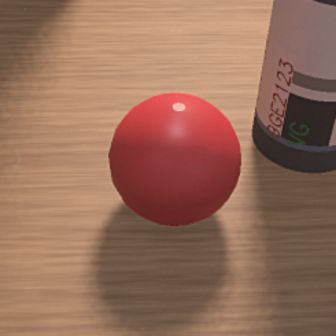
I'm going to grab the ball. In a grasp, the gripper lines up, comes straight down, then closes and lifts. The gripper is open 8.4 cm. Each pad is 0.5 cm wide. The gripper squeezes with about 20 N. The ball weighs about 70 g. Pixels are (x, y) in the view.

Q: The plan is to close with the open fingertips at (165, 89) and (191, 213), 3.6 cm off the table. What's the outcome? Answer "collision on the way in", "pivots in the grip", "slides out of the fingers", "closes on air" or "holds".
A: holds
